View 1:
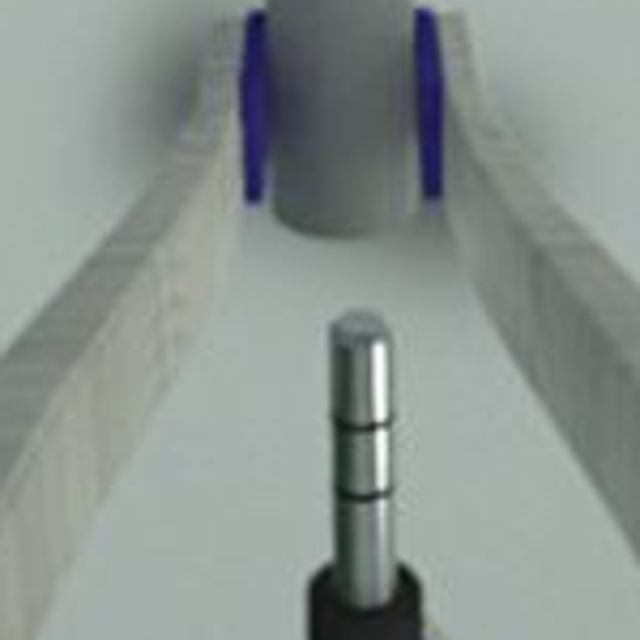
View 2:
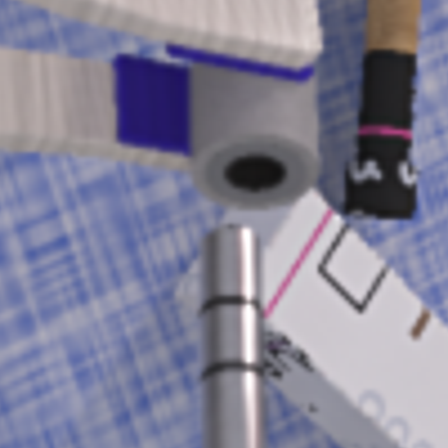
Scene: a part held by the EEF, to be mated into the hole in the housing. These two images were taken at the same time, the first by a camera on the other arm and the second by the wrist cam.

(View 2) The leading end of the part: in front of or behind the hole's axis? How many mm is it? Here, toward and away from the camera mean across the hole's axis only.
in front, 2.8 mm
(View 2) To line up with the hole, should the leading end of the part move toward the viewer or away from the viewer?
away
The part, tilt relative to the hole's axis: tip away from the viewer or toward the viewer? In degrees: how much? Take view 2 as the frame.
0°
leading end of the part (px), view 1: [360, 320]
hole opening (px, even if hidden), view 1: [343, 205]
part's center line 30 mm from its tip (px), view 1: [364, 592]
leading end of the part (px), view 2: [229, 237]
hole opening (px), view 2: [255, 173]
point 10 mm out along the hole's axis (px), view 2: [257, 250]
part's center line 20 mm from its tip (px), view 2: [233, 408]
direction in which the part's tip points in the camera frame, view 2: [-0.03, -0.88, 0.48]
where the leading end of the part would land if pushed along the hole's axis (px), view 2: [228, 158]
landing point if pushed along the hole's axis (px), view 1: [358, 223]
